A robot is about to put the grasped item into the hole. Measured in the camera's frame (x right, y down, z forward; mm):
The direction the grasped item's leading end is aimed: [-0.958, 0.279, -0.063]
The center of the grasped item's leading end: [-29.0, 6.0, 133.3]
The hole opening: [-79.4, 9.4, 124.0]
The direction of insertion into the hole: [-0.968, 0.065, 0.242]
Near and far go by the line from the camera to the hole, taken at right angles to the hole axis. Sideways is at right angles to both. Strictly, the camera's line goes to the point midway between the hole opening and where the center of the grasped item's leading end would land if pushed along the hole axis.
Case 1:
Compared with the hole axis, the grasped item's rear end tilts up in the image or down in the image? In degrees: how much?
Up, 13°
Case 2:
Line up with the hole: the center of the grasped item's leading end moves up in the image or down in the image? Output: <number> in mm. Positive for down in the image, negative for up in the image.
0.8
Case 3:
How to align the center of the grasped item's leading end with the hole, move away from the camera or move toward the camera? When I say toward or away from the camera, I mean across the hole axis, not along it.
Toward
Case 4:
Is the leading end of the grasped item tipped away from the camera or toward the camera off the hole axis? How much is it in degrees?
Toward, 17°
